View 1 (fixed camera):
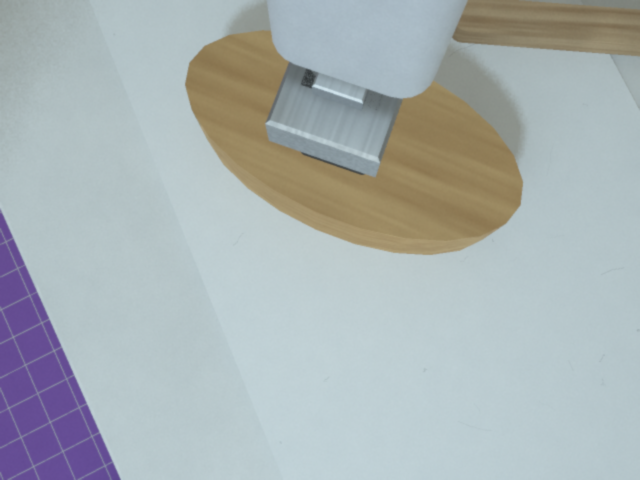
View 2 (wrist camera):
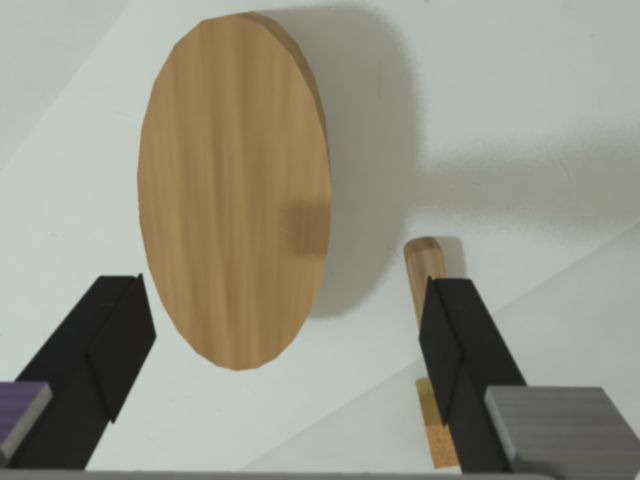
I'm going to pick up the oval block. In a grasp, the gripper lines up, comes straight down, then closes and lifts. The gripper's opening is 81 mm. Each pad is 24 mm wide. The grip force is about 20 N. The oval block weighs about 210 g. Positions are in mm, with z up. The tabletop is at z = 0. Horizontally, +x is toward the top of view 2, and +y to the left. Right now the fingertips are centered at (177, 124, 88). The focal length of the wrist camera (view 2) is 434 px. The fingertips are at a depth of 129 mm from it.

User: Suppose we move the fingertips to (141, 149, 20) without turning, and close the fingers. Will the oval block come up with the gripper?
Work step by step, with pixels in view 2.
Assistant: Open fingertips: (163, 277) and (333, 279)
Their height above the table: 20 mm
Way in: clear.
The fingers overlap it by 21 mm from their tips.
Width at the pads: 69 mm
Once gripped, the pads press on it about 10° from head-on.
Weight: about 210 g
Center of mass: (243, 208), 36 mm horizontally from the middle of where it's gripped
The pads can hold that.
Answer: Yes.

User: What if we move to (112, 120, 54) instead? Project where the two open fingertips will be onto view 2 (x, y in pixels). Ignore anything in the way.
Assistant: (215, 378) and (399, 380)

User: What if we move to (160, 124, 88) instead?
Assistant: (161, 349) and (417, 351)

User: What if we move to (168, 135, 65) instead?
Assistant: (147, 285) and (375, 287)

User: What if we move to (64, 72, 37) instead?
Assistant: (324, 419) and (478, 420)

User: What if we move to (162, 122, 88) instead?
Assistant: (165, 344) and (423, 347)

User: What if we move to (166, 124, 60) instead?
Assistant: (182, 283) and (403, 284)

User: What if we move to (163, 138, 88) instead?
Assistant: (114, 343) and (372, 346)

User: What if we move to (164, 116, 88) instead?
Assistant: (183, 339) and (443, 341)
